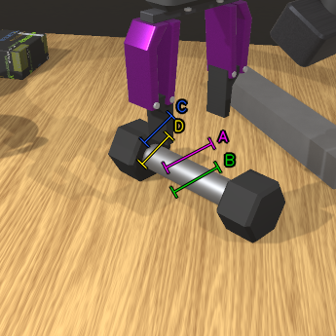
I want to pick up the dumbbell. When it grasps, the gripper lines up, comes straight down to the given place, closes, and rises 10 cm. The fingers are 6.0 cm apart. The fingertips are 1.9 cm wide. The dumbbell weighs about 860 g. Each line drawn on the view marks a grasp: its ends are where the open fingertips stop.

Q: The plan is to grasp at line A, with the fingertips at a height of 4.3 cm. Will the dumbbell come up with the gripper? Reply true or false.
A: false
